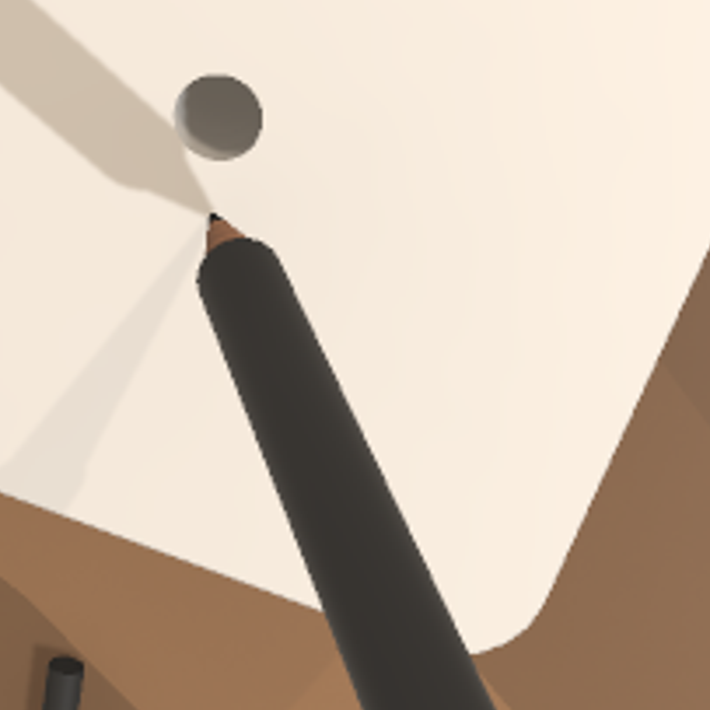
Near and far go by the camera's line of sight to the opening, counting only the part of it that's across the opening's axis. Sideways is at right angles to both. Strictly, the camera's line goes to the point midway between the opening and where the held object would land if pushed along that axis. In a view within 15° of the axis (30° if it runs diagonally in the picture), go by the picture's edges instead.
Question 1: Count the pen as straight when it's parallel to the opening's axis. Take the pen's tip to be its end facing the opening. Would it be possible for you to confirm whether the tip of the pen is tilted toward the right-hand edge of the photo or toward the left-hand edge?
It is tilted toward the left-hand edge.

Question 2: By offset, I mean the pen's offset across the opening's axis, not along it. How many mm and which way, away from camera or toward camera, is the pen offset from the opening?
8.4 mm away from the camera.

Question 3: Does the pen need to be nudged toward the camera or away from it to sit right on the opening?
Toward it
